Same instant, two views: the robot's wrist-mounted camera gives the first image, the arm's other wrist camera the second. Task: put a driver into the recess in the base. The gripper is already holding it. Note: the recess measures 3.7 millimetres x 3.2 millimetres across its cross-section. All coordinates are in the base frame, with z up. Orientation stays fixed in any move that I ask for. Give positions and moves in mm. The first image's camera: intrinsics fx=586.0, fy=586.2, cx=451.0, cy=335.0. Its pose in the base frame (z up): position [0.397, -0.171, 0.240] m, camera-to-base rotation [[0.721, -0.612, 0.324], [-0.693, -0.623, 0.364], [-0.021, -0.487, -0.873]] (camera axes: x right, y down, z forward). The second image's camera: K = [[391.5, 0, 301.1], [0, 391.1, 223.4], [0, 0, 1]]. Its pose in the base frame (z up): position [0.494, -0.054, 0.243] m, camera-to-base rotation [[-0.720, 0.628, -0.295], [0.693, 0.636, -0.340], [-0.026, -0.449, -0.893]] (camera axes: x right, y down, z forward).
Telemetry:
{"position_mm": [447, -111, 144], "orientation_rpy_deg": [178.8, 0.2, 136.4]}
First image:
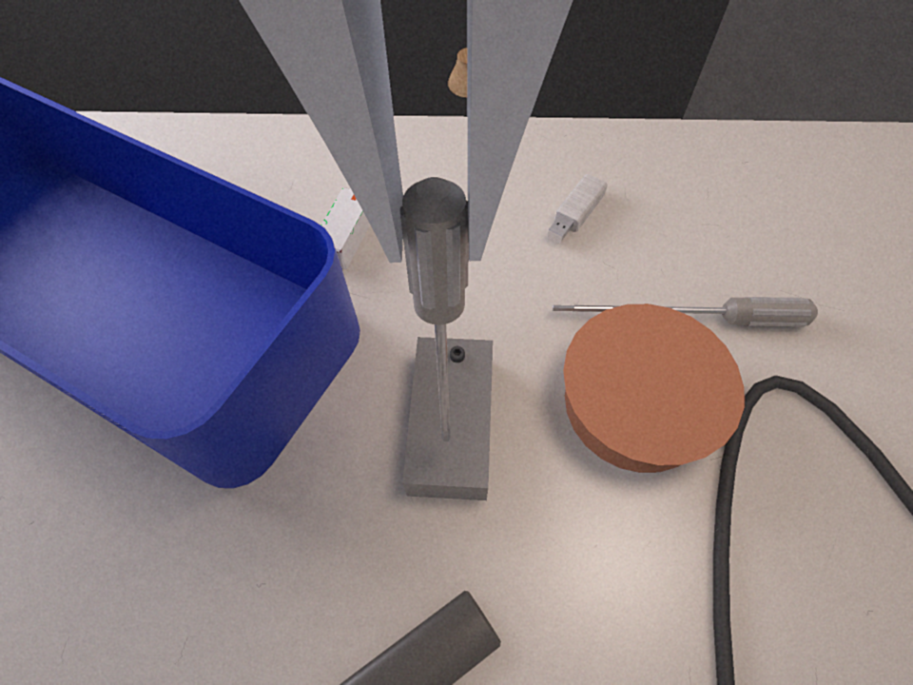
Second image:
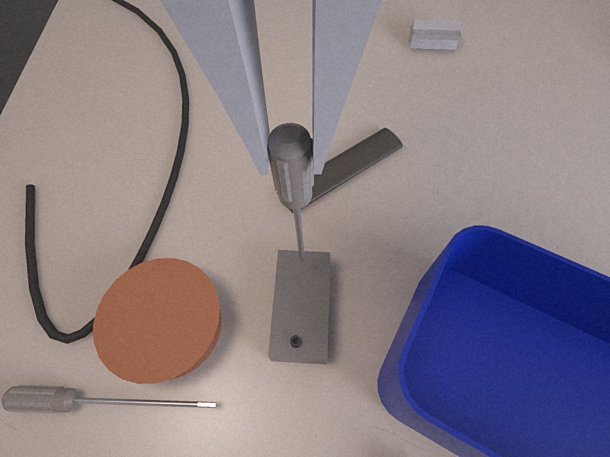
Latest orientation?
[178.8, 0.2, 136.4]
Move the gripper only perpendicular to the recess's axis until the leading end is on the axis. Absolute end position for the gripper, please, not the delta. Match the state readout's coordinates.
[479, -84, 144]
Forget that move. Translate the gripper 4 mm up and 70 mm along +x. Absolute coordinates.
[517, -111, 148]
